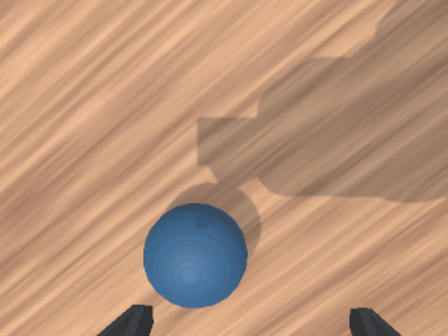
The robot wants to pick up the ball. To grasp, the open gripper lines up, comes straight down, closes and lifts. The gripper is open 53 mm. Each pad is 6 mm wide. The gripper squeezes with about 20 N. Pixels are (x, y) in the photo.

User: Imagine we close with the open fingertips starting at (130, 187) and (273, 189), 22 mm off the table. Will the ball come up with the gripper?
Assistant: No.
